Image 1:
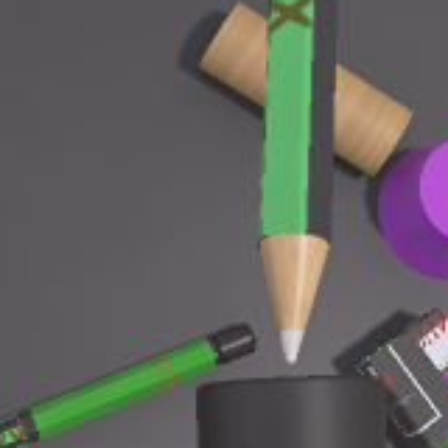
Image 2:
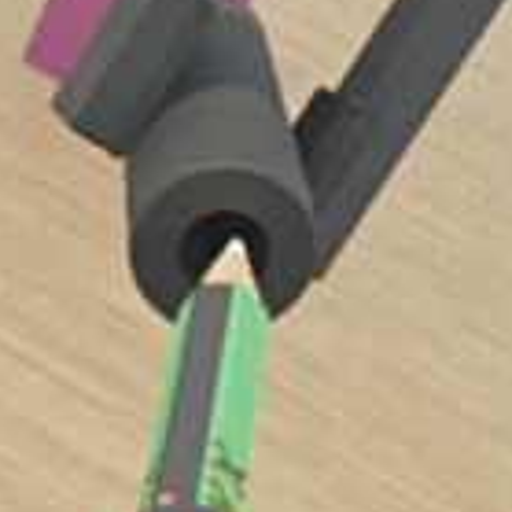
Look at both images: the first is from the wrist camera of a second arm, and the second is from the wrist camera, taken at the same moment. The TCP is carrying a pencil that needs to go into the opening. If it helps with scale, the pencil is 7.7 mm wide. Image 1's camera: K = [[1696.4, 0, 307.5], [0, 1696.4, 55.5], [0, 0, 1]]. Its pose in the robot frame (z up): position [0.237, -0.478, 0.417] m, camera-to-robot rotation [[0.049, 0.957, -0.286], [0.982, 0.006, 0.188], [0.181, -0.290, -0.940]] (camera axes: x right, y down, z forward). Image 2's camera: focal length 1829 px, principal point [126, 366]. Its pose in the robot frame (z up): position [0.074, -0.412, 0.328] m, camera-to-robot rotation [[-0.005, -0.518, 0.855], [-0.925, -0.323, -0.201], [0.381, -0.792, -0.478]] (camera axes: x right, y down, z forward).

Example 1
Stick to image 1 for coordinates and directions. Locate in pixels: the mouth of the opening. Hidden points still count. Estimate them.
[289, 382]
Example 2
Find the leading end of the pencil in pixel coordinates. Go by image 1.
[290, 363]
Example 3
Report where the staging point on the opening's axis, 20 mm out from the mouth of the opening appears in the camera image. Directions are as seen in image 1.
[281, 170]
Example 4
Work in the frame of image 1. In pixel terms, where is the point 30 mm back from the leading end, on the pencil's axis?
[300, 66]
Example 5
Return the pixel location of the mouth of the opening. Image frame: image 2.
[224, 253]
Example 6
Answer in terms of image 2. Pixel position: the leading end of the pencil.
[236, 244]
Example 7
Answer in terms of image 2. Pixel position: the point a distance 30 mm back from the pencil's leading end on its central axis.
[200, 450]
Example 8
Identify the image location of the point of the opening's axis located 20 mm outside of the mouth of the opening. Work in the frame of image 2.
[240, 359]
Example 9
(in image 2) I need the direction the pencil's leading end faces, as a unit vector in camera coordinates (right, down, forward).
[0.14, -0.58, 0.80]
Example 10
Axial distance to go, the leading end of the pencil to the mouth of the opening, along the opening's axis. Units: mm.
1.6 mm
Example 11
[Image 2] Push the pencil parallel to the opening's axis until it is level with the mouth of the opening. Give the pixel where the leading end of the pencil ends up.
[235, 236]
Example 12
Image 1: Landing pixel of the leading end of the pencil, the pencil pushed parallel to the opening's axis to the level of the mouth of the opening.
[290, 381]
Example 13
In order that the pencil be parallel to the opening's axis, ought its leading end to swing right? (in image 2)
No
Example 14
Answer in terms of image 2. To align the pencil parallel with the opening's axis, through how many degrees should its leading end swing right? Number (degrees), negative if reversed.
-10
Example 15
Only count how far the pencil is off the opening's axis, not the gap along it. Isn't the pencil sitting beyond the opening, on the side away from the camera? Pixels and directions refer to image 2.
No
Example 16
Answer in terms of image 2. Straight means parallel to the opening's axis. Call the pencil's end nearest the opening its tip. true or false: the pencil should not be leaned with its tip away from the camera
false
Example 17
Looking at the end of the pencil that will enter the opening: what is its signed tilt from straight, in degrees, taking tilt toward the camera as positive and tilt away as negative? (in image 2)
5°
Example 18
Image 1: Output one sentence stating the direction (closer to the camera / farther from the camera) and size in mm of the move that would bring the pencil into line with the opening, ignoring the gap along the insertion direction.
Move it 1.9 mm farther from the camera.
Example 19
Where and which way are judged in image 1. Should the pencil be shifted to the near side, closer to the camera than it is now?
No
